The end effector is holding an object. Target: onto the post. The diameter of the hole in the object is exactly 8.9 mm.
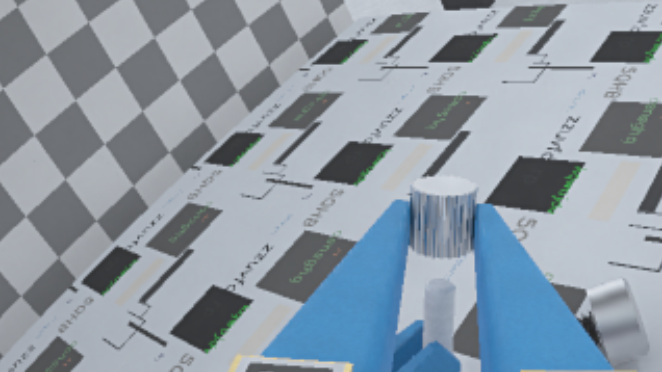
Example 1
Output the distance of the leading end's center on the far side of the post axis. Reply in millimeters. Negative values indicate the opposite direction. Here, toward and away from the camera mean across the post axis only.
0.0
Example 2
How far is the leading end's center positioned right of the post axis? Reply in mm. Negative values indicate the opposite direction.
0.0
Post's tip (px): [440, 283]
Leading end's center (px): [441, 245]
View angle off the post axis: 64°
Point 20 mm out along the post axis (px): [443, 215]
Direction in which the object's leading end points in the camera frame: [-0.05, 0.95, 0.30]
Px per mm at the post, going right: 3.6
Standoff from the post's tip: 11.3 mm
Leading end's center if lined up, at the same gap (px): [441, 245]
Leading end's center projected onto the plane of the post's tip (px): [440, 283]
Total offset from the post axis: 0.0 mm
